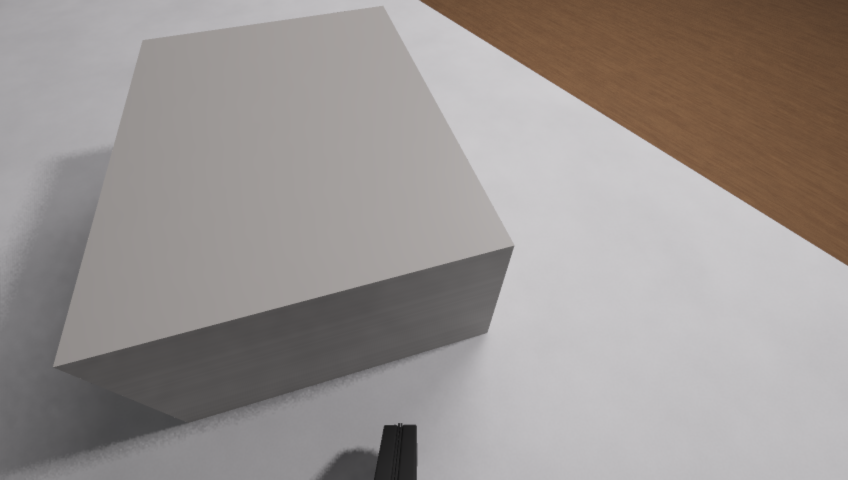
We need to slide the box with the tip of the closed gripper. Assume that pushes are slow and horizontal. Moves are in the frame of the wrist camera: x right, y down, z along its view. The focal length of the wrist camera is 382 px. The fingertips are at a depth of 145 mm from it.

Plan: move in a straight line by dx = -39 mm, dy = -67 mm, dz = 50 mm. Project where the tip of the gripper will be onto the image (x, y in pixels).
(330, 256)

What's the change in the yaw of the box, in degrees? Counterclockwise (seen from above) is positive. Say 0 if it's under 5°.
0

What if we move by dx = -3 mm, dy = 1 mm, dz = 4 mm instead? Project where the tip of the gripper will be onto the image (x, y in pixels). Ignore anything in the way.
(393, 434)

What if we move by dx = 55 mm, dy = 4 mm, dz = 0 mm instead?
(545, 447)
